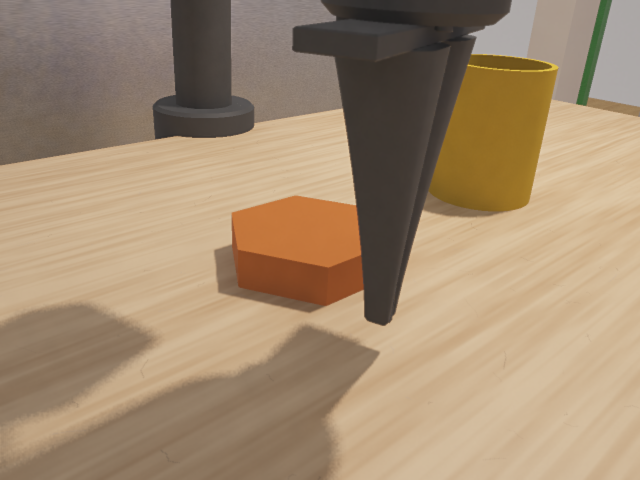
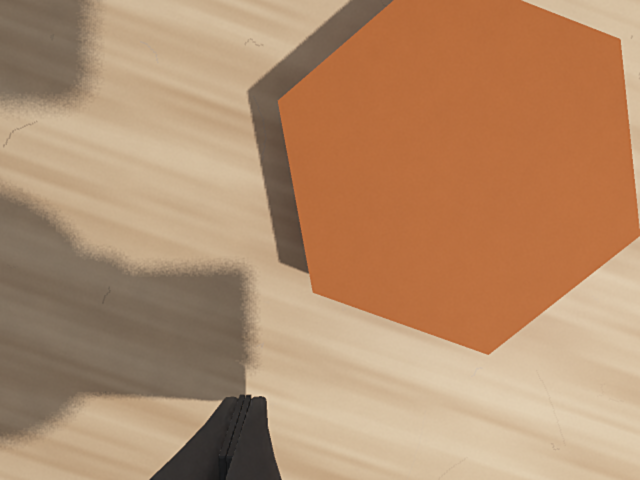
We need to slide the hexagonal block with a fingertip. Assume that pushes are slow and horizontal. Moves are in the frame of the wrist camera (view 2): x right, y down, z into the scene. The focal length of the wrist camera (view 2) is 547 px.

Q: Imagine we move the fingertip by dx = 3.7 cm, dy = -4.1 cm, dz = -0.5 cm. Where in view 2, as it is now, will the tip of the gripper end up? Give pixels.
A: (399, 244)

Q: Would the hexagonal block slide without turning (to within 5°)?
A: Yes

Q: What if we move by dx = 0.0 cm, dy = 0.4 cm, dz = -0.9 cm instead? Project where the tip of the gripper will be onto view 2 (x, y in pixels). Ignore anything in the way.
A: (241, 441)

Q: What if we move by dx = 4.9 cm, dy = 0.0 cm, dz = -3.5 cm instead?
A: (493, 473)
